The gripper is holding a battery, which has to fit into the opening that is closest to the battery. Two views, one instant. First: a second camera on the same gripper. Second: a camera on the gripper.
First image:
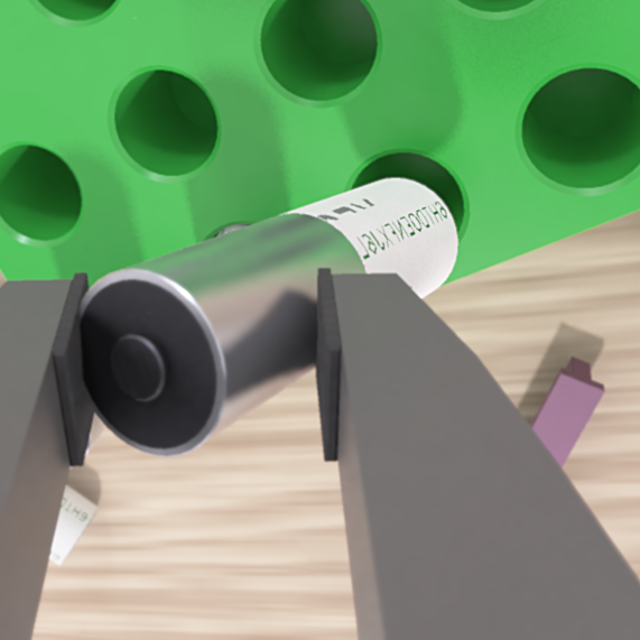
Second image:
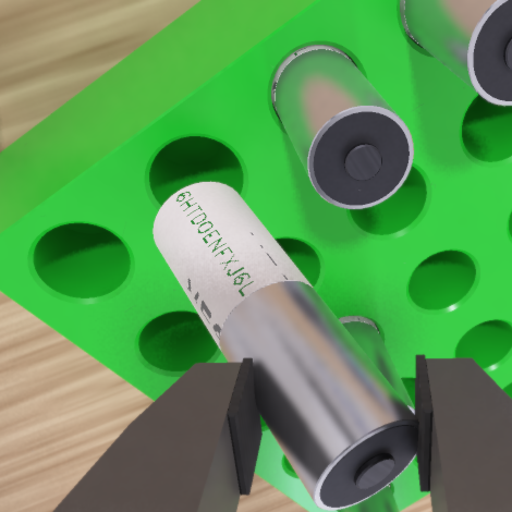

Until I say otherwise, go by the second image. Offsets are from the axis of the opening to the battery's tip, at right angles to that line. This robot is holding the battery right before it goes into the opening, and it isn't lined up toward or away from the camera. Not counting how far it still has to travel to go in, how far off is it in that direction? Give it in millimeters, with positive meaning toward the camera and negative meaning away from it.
-1 mm
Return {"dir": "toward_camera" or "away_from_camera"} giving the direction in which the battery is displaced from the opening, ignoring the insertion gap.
{"dir": "away_from_camera"}
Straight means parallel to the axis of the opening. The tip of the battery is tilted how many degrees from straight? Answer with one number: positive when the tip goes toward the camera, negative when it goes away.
+9°
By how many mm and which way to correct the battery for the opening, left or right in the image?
1 mm right
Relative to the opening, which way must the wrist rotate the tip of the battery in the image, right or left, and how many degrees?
Right, 16 degrees
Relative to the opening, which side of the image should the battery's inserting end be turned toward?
Right
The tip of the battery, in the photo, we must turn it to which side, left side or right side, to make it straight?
right
